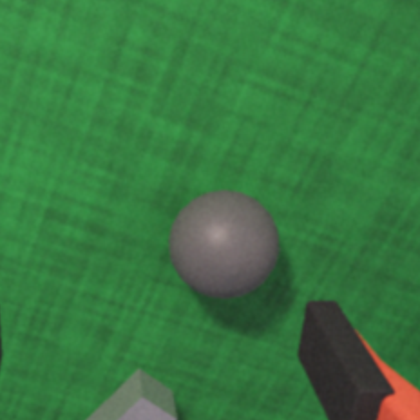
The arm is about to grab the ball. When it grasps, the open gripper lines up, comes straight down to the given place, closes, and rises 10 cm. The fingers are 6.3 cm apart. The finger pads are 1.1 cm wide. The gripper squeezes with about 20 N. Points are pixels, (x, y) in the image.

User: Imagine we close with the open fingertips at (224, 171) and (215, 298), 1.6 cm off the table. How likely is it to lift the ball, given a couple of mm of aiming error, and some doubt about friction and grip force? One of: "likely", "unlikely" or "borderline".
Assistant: likely
